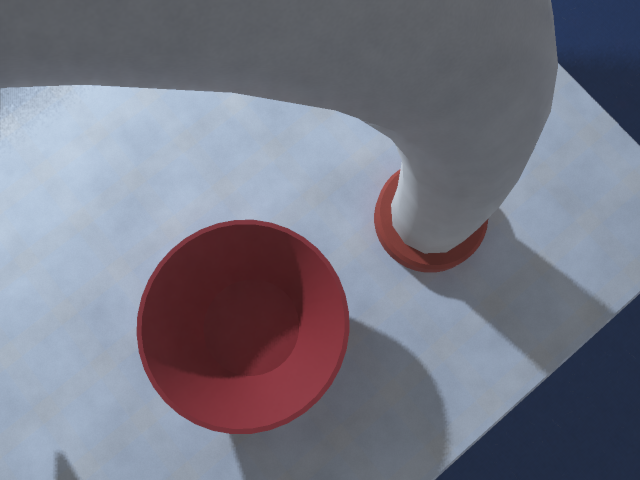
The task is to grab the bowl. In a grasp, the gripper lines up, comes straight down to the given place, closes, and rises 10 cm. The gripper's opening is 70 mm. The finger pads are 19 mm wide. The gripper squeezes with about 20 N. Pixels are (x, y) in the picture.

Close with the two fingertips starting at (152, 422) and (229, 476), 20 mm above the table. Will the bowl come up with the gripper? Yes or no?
No
